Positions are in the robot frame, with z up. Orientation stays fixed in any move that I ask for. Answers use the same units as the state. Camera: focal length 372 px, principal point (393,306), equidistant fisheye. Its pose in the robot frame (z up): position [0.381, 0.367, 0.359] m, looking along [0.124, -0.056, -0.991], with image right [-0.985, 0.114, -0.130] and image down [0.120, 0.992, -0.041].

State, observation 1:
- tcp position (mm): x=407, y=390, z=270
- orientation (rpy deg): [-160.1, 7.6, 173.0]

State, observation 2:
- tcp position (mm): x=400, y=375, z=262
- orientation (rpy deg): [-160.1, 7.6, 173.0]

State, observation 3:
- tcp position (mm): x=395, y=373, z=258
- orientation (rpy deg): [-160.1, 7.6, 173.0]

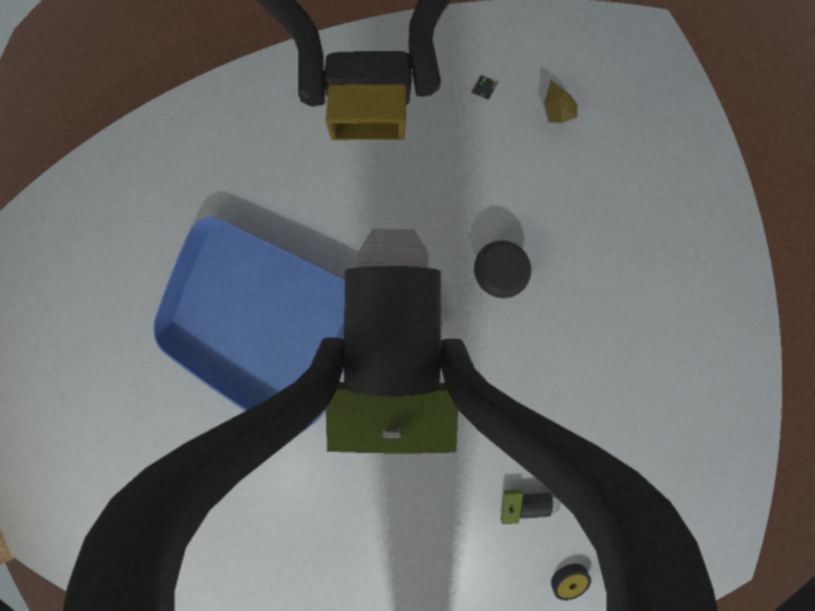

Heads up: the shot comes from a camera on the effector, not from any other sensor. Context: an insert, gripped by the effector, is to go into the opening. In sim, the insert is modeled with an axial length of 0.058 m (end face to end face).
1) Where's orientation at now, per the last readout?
[-160.1, 7.6, 173.0]
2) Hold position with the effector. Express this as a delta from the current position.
x=0, y=0, z=0
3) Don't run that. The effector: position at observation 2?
x=400, y=375, z=262
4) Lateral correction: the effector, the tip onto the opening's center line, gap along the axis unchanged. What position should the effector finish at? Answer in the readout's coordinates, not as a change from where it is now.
x=402, y=372, z=263
